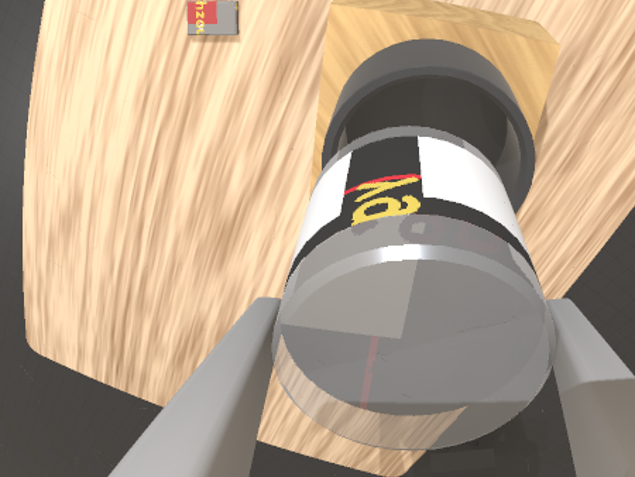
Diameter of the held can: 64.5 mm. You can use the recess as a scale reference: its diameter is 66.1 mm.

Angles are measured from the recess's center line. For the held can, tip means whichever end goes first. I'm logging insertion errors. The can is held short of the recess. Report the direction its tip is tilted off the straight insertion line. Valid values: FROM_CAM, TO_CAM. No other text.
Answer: FROM_CAM

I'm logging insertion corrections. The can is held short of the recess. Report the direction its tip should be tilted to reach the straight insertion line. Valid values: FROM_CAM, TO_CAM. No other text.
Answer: TO_CAM

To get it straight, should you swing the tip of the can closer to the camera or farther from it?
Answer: closer

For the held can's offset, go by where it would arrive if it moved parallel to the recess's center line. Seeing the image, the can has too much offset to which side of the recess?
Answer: The left

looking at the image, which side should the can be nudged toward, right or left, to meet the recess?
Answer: right

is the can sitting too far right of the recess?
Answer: no

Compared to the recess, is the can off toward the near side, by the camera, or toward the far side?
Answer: Toward the far side, 5.6 mm.

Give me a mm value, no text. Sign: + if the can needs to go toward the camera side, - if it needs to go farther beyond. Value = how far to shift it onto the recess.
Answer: 5.6

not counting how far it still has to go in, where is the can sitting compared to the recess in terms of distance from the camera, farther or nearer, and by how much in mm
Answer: farther, 5.6 mm
